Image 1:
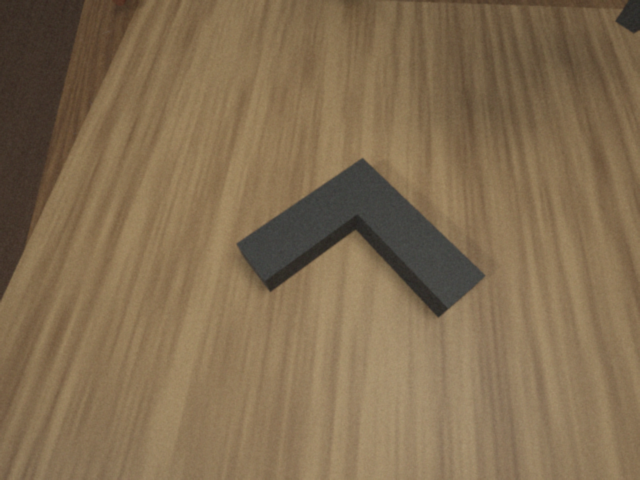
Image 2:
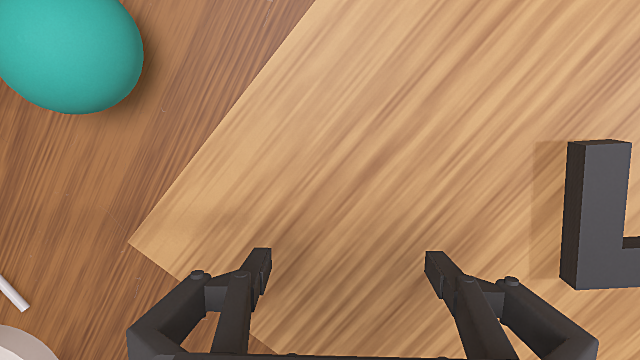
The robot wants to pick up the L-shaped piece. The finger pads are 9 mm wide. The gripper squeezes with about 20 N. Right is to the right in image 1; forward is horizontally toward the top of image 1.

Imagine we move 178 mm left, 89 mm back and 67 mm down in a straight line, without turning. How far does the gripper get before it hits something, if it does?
About 183 mm
